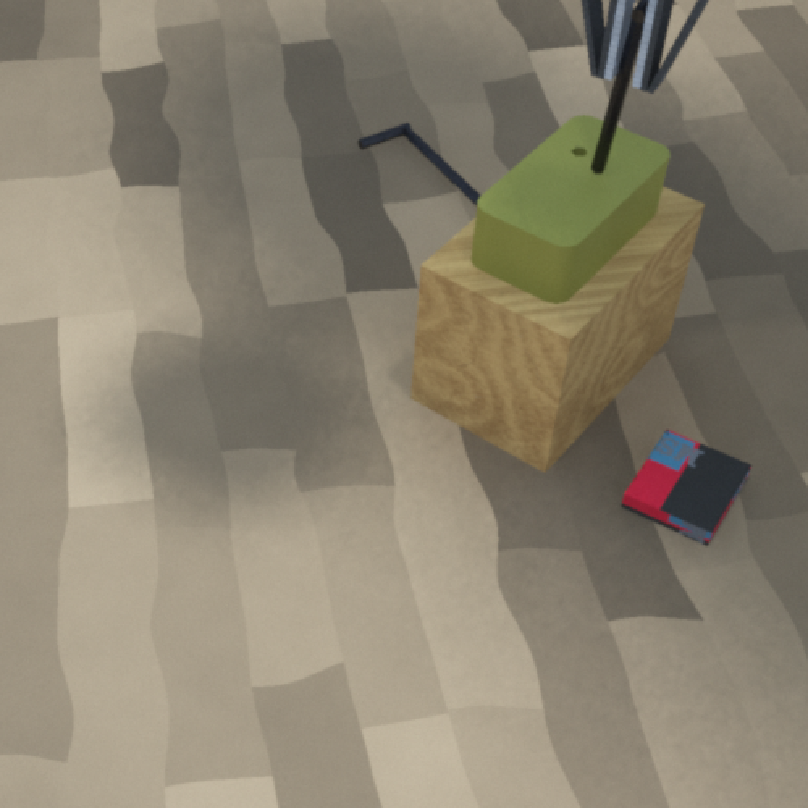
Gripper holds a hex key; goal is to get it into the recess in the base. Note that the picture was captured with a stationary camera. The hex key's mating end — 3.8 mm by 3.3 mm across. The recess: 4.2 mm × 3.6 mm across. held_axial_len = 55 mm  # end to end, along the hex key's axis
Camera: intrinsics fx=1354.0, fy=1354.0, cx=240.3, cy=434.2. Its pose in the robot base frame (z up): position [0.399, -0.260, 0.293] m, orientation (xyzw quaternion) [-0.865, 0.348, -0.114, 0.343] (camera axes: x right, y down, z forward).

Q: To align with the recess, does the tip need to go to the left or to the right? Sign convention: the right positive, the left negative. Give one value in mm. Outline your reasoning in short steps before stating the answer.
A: Tip at (597, 169), recess at (579, 151)
Gap along the axis ≈ 1.4 mm
Pushed straight in, it lands at (596, 173)
Its miss has a component of 21.1 px to the right
Scale that way ≈ 3.84 px/mm
Offset = 21.1 / 3.84 = 5.5 mm
Answer: -5.5
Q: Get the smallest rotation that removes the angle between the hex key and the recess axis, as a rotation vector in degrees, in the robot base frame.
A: [-8, 7, 0]
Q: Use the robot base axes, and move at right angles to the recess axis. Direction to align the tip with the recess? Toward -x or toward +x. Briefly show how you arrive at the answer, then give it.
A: Move to the right ≈ -5.5 mm, along [0.52, -0.85, 0.00]
Move away from the viewer ≈ 8.8 mm, along [0.85, 0.52, 0.00]
x: -5.5 × 0.52 + 8.8 × 0.85 = 4.6 mm
Answer: +x
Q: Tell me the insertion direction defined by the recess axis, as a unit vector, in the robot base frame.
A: [0.00, 0.00, -1.00]
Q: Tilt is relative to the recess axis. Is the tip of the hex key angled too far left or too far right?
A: Too far left
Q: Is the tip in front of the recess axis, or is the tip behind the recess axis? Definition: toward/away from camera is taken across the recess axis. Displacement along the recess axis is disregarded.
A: in front
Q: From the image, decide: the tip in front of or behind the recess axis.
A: in front
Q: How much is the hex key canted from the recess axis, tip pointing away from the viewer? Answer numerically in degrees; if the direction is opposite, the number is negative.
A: 11
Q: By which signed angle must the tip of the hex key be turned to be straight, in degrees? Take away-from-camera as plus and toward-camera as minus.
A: -11°
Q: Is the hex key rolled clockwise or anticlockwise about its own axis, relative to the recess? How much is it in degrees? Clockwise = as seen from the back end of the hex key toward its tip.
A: Can't tell exactly from this view: probably between 18° clockwise and 27° anticlockwise. I'd look again from closer, or from another side.
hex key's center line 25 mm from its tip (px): (617, 100)
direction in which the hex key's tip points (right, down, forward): [0.03, 0.52, 0.86]
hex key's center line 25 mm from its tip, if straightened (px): (613, 87)
